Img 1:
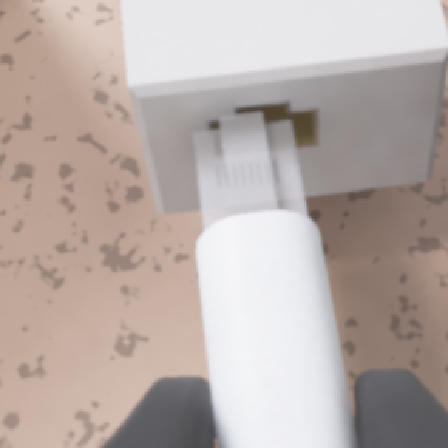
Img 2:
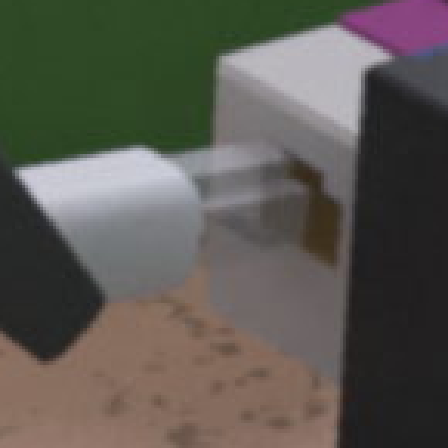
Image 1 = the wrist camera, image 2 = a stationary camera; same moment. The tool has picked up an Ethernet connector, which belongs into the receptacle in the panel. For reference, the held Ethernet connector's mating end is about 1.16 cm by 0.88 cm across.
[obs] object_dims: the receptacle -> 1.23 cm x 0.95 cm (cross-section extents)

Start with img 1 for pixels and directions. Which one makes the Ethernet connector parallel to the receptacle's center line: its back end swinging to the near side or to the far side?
far side
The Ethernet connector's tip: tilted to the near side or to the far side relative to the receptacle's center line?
far side
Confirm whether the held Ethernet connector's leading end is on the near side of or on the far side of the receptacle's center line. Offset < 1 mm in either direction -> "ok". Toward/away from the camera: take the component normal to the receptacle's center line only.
near side
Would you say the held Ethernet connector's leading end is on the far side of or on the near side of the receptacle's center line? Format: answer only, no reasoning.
near side
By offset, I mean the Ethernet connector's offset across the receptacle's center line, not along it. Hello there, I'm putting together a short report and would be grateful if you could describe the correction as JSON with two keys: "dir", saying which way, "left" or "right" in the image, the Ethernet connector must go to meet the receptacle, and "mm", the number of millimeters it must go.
{"dir": "right", "mm": 3}
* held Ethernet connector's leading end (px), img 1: (243, 142)
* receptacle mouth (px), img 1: (264, 133)
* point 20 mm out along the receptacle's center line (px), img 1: (286, 280)
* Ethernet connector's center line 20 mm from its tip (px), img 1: (263, 283)
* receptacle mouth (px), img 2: (300, 215)
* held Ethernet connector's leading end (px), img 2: (270, 198)
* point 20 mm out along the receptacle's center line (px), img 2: (148, 262)
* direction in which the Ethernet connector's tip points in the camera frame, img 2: [0.68, -0.21, 0.70]
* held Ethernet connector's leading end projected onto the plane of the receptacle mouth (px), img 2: (283, 194)
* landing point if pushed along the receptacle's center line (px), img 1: (241, 130)
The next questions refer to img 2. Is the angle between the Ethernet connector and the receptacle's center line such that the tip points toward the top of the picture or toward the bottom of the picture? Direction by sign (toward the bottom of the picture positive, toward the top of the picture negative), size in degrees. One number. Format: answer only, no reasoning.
5
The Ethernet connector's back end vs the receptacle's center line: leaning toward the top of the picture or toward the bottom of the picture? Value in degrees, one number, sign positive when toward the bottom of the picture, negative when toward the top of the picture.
-5
